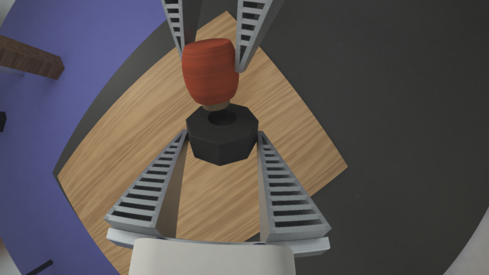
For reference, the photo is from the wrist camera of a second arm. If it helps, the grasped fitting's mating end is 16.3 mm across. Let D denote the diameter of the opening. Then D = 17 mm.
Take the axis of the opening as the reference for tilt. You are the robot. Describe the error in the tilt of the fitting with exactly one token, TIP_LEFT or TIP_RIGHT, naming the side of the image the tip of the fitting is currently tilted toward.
TIP_RIGHT
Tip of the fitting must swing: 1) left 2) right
1
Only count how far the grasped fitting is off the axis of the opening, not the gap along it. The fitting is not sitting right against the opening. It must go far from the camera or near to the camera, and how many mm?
Near to the camera, by 3.2 mm.
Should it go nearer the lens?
Yes
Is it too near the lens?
No
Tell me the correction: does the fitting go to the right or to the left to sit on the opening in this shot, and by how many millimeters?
To the right, 3.5 millimeters
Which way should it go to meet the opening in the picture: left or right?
Right
